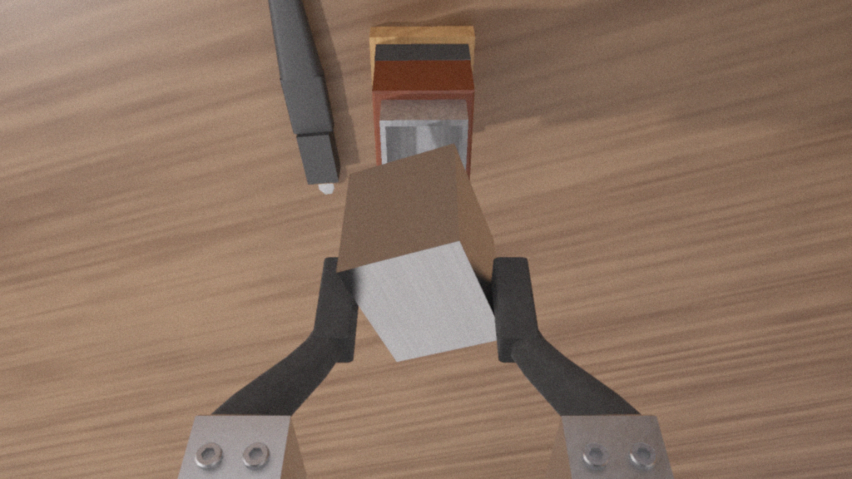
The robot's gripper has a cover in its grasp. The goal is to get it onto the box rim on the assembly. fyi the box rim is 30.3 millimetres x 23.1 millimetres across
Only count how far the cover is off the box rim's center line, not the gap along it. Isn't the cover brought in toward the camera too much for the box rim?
No
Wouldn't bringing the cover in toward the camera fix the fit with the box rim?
Yes
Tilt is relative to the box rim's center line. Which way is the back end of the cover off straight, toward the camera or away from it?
Away from the camera, by 3°.
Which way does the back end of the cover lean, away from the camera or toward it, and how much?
Away from the camera, 3 degrees.
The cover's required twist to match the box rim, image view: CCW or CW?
CW
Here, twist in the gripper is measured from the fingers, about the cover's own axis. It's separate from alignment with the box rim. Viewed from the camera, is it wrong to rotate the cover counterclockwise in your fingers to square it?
Yes
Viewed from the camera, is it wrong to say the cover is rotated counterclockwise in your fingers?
No
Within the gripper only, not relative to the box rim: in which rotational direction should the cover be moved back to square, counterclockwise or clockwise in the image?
Clockwise
